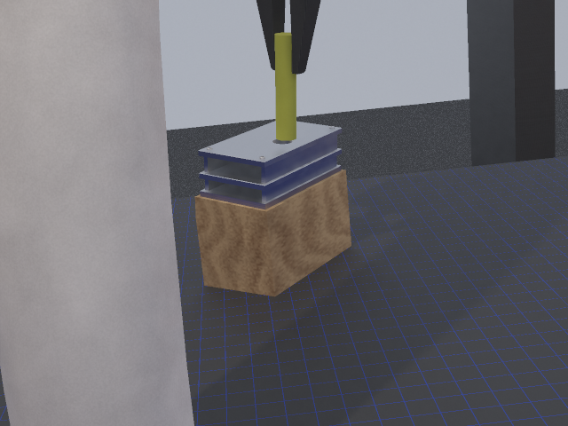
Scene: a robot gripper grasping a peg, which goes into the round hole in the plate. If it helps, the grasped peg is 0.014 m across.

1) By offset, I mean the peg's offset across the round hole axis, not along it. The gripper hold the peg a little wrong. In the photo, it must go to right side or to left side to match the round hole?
Left side

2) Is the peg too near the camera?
Yes
